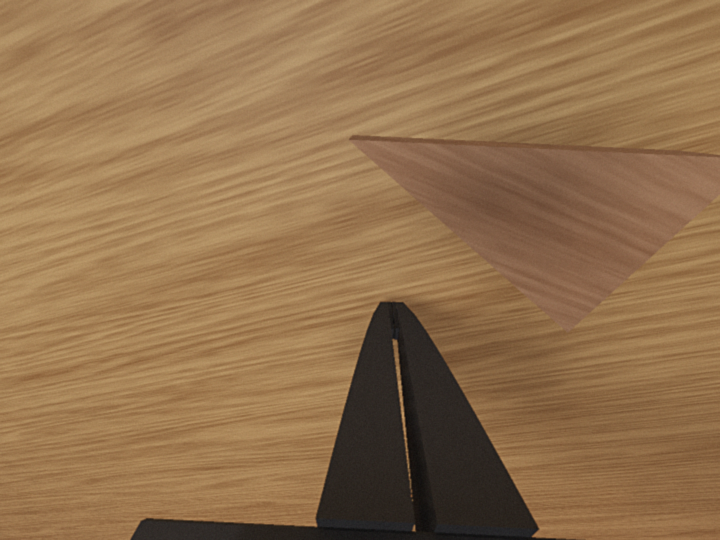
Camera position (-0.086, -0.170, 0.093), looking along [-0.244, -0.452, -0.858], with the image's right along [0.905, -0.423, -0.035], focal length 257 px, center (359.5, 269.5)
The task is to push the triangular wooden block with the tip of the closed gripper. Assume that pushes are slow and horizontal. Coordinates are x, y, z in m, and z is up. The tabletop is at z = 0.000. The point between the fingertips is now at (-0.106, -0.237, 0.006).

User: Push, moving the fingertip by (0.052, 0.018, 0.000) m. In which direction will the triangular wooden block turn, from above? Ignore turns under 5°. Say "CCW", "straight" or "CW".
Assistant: straight
